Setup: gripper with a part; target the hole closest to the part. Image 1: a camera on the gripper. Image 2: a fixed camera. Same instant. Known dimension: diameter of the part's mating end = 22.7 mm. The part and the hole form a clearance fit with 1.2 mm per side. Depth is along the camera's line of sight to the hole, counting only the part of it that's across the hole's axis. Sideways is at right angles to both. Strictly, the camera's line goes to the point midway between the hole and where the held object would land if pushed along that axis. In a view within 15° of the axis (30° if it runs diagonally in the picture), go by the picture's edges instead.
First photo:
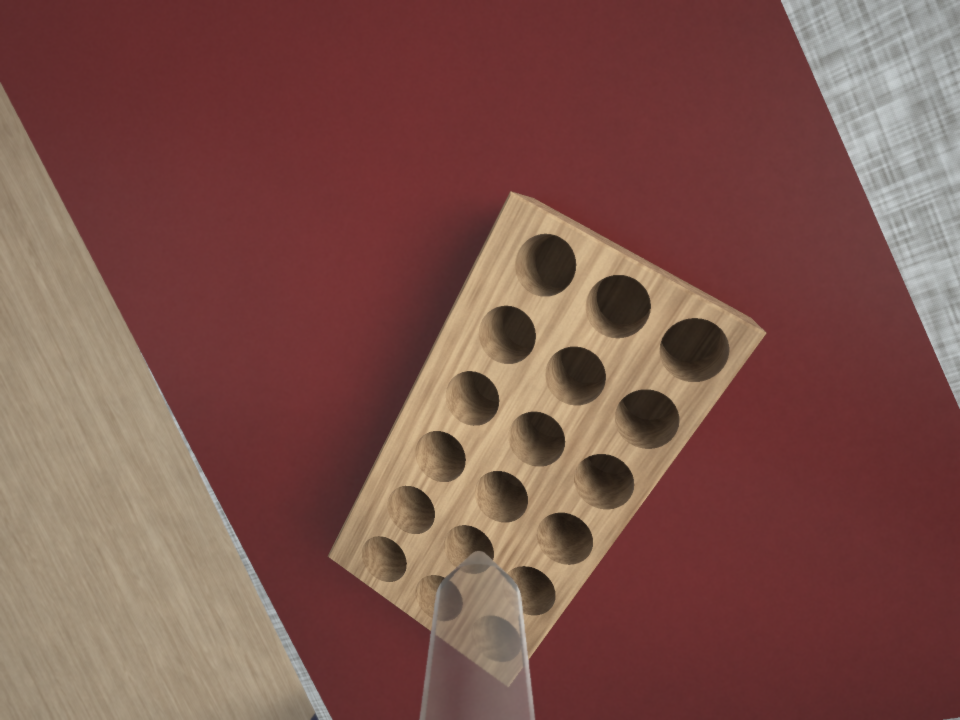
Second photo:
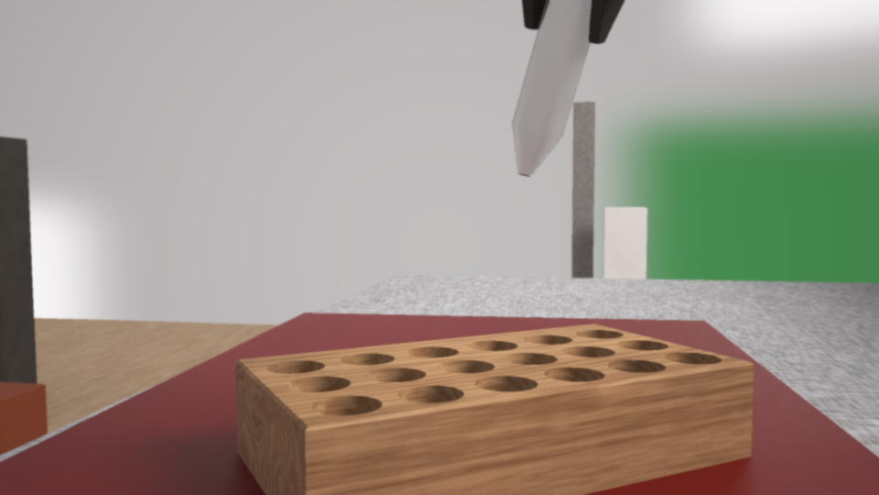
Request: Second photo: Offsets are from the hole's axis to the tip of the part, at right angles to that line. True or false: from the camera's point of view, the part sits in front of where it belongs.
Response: True

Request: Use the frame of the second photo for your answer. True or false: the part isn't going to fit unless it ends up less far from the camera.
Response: False

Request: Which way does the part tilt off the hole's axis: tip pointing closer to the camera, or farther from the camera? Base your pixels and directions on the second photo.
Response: farther

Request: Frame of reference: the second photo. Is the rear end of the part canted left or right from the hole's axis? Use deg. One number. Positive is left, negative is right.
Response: -16

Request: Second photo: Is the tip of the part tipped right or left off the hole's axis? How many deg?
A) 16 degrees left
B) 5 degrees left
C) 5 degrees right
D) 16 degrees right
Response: A
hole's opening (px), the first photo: [536, 439]
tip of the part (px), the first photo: [478, 559]
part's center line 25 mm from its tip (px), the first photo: [478, 614]
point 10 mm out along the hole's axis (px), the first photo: [531, 447]
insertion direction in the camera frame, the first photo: [0.31, -0.20, 0.93]
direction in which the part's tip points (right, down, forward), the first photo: [0.00, -0.21, 0.98]
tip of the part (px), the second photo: [524, 175]
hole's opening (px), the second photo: [529, 358]
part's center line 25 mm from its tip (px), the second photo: [540, 119]
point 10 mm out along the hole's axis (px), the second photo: [530, 337]
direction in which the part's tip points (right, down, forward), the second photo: [-0.25, 0.94, 0.24]
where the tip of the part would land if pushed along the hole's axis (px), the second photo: [523, 362]
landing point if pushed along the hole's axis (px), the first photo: [538, 457]
